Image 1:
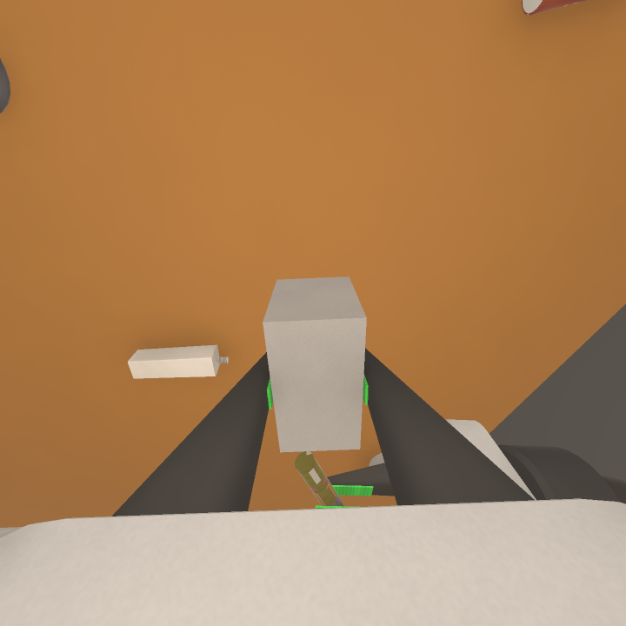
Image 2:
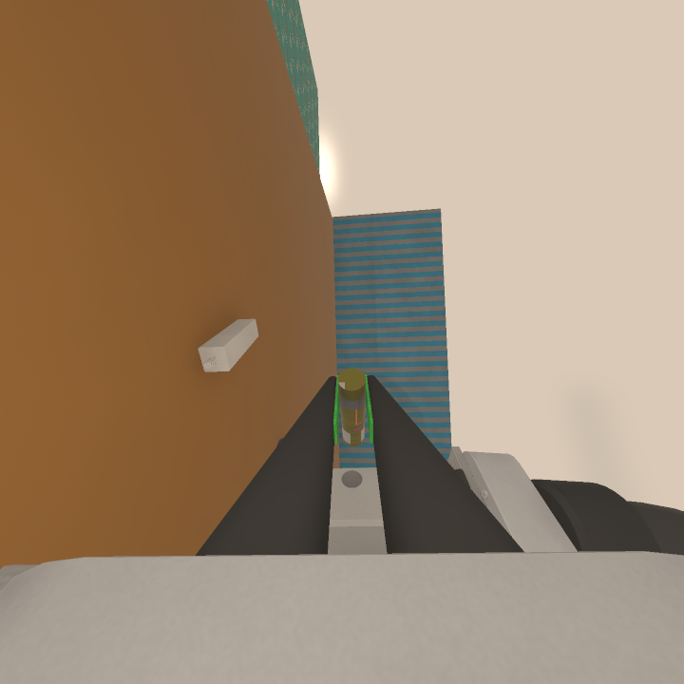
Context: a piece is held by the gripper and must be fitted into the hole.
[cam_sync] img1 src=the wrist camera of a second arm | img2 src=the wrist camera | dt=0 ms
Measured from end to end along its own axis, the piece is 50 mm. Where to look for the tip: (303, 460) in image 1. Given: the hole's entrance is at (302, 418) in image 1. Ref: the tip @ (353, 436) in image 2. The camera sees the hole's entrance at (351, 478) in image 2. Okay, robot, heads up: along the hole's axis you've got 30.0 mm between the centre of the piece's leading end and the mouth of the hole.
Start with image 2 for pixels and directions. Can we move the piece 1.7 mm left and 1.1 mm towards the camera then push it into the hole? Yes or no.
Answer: No. Swing the piece's tail end 20.7° away from the camera, pivoting on its tip. Then make that move, and slide it straight in.
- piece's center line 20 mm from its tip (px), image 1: (317, 481)
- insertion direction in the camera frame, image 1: [-0.04, -0.90, -0.43]
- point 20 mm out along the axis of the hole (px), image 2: (350, 452)
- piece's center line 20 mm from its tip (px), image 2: (352, 416)
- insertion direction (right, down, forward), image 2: [0.04, 0.90, 0.43]
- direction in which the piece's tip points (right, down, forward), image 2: [0.04, 0.69, 0.72]
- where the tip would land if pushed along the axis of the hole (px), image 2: (354, 477)
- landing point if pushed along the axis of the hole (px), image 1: (300, 420)
